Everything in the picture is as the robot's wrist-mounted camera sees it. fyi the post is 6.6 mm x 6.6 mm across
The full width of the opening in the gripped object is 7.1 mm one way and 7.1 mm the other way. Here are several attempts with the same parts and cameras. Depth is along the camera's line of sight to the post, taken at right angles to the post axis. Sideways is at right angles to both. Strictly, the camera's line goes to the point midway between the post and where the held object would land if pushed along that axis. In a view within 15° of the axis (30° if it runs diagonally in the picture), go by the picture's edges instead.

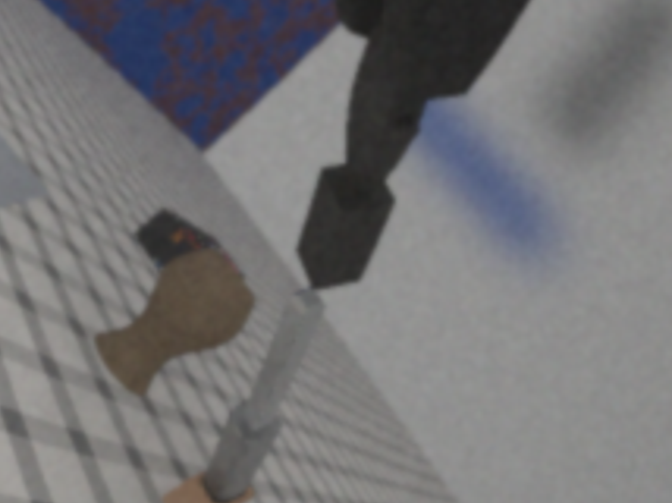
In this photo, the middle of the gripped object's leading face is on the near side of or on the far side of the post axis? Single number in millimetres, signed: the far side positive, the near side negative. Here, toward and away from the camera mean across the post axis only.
1.4
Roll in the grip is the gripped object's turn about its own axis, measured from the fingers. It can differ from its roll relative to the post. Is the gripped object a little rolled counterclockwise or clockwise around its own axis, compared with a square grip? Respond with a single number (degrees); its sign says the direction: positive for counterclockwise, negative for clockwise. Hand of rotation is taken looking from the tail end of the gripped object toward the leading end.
0.0
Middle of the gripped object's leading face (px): (328, 265)
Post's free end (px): (309, 298)

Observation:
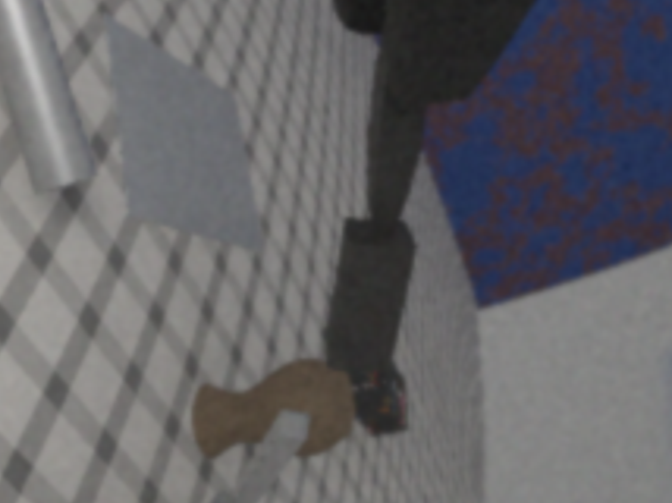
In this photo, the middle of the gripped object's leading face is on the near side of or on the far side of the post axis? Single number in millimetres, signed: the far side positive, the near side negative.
-2.3
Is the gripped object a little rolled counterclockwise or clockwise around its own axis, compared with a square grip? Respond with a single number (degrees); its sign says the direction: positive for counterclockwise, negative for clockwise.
-24.3
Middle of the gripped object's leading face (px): (355, 354)
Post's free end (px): (295, 421)

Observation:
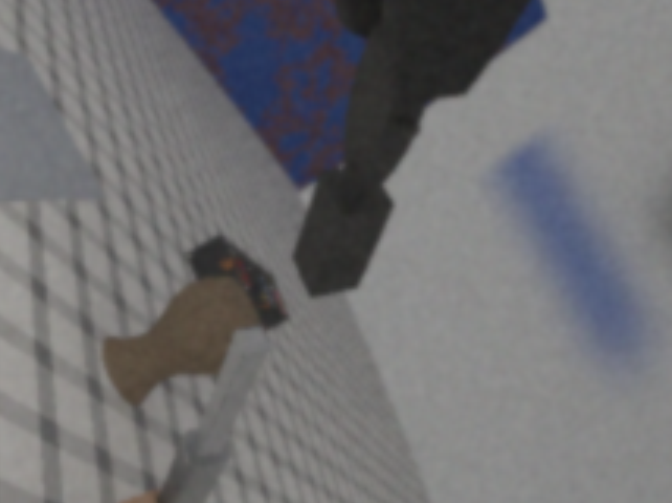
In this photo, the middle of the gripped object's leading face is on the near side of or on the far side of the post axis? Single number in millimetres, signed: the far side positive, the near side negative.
7.2
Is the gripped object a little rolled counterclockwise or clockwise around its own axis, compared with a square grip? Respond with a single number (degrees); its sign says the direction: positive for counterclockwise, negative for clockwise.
0.0
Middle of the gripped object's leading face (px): (324, 272)
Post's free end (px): (253, 336)

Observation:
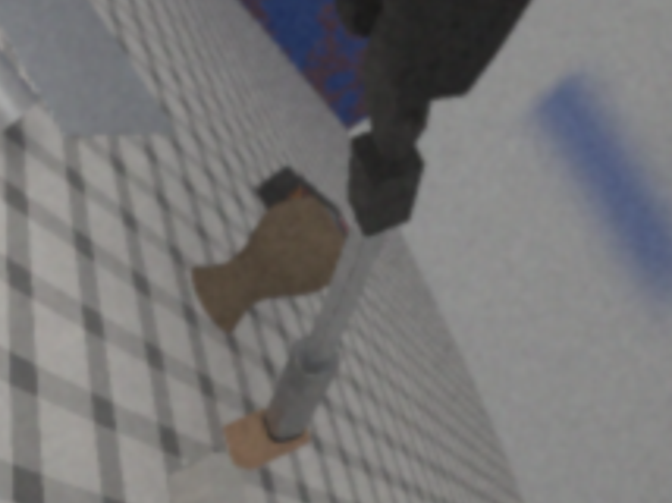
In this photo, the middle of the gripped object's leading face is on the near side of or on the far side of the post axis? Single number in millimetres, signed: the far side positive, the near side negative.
0.1
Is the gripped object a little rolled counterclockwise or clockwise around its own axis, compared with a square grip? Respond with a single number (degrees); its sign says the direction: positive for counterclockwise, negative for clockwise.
-2.0
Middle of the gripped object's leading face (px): (378, 208)
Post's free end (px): (370, 227)

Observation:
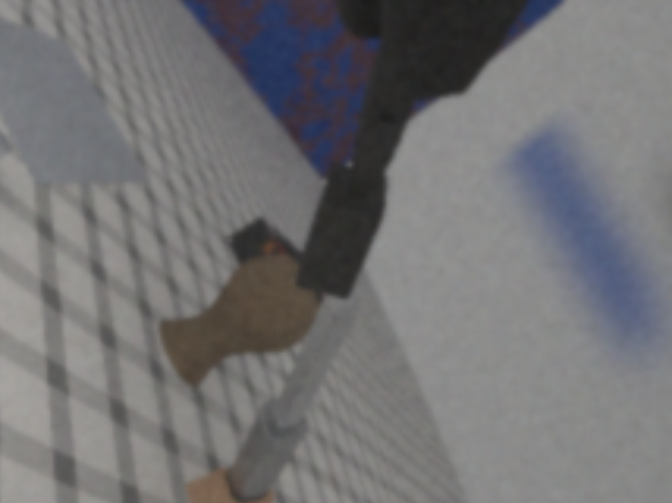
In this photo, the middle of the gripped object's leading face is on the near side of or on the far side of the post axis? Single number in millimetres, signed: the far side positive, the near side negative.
-6.0
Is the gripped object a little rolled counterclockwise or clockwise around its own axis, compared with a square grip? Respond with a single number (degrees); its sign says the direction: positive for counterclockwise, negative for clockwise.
-31.0
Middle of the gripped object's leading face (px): (325, 273)
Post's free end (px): (345, 297)

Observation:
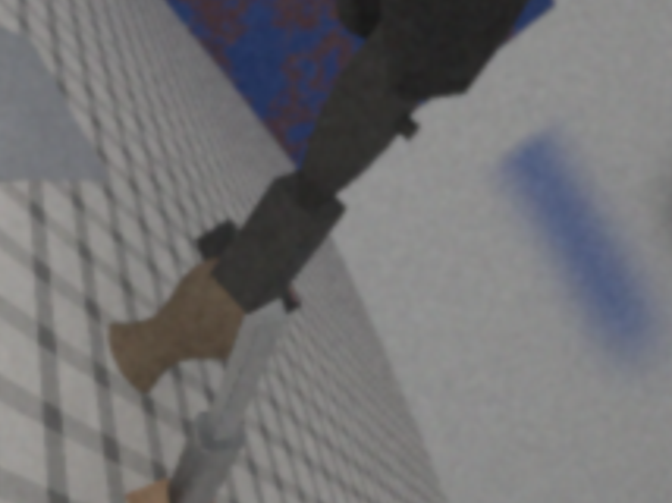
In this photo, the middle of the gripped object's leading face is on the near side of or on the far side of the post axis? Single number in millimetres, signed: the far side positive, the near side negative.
-3.7
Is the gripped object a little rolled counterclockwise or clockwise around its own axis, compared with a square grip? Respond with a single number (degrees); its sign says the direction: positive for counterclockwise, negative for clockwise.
27.0
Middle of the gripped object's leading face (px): (245, 285)
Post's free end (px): (270, 305)

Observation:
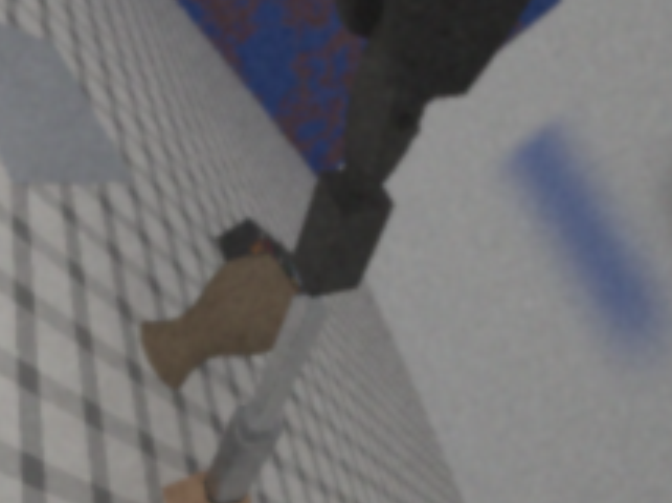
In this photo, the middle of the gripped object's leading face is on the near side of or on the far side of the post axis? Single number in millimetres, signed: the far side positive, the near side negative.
0.0
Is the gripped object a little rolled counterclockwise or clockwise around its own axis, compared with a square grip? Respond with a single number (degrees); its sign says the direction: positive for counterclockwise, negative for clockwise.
0.0
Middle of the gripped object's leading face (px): (324, 272)
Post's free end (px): (312, 301)

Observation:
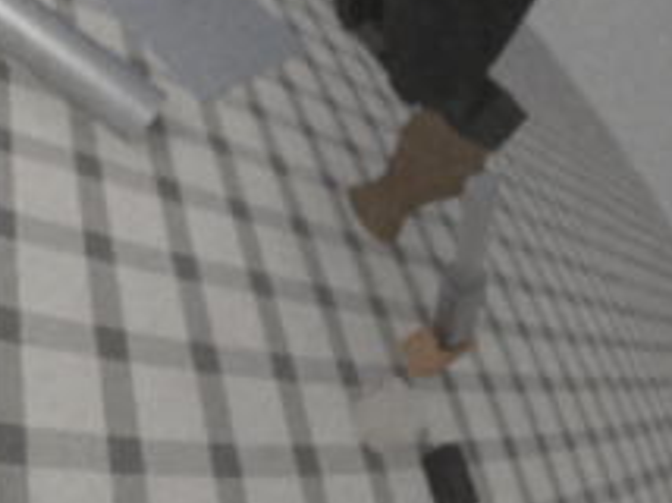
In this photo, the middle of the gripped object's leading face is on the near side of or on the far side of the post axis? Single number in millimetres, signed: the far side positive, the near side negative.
3.1
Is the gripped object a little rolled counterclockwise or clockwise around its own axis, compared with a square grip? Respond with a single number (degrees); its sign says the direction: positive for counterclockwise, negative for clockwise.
1.2
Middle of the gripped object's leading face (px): (496, 116)
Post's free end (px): (483, 180)
